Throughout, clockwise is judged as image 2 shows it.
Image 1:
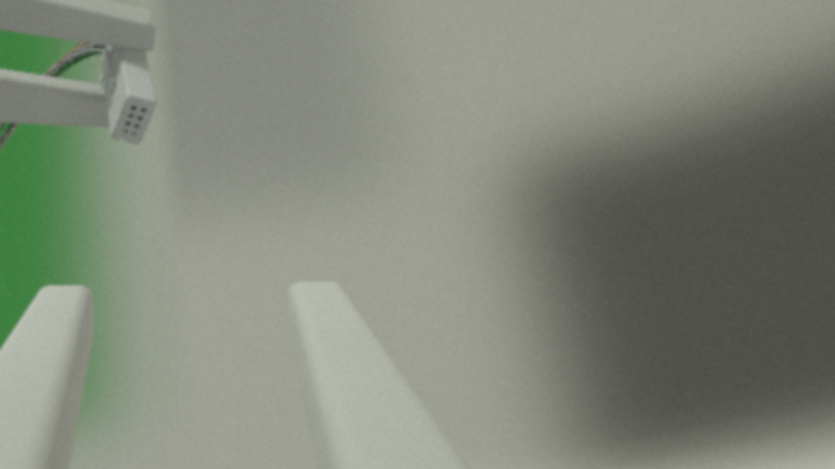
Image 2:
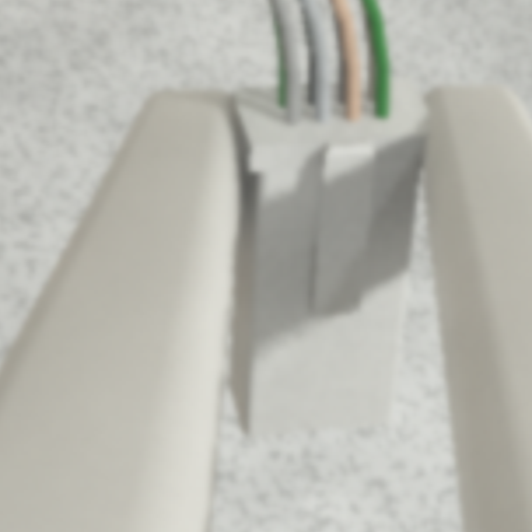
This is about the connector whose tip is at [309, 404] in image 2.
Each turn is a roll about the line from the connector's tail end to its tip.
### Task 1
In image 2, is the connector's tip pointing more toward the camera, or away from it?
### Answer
away
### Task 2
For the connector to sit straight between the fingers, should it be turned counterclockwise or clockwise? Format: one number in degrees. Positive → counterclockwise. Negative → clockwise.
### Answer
-13
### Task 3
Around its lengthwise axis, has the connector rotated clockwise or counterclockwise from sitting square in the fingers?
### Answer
counterclockwise
